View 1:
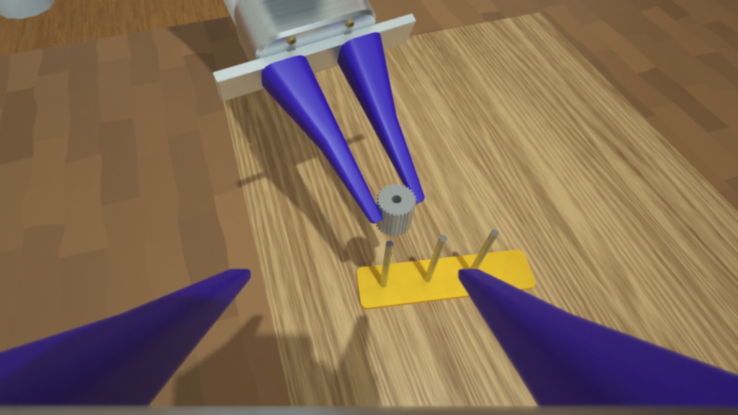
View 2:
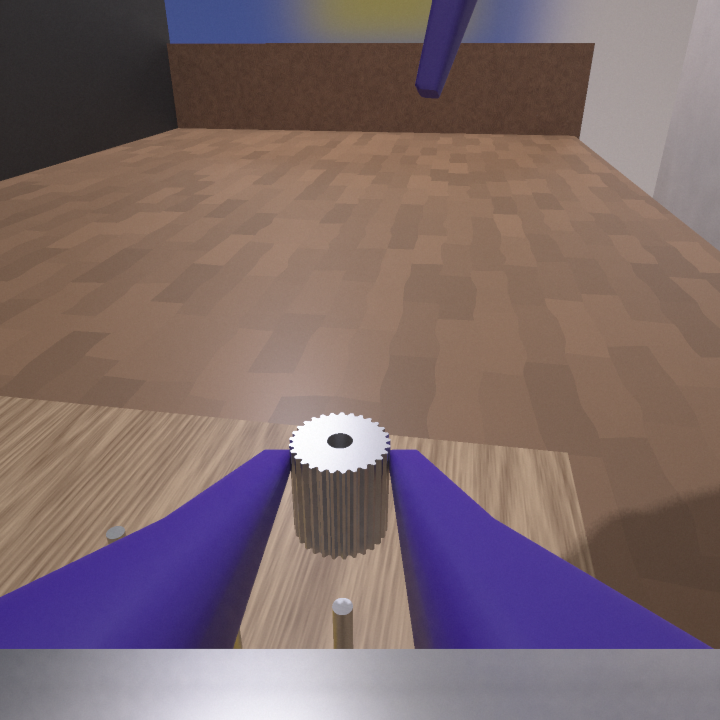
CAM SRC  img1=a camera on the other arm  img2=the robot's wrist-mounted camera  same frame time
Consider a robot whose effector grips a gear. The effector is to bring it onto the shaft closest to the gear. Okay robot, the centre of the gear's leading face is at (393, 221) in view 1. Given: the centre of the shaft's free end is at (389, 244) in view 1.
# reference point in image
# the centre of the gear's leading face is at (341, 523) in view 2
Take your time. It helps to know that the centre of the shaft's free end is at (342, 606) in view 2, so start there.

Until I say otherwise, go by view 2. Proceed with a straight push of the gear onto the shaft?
Yes. It's lined up and straight, so slide it straight on.
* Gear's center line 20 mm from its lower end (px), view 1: (396, 201)
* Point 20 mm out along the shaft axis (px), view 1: (392, 227)
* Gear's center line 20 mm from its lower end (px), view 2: (340, 450)
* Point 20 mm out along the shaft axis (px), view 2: (341, 545)
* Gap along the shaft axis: 27 mm
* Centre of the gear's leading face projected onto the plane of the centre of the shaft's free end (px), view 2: (342, 606)
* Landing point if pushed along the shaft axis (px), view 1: (389, 244)
